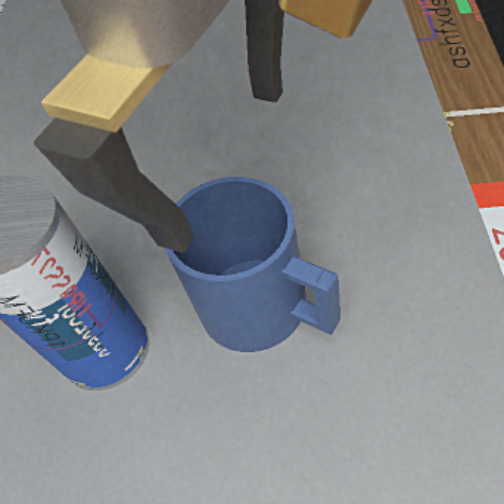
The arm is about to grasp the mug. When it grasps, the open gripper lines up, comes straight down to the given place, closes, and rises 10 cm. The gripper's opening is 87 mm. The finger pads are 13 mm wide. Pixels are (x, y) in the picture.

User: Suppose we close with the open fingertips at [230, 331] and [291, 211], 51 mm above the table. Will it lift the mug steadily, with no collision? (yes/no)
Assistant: yes
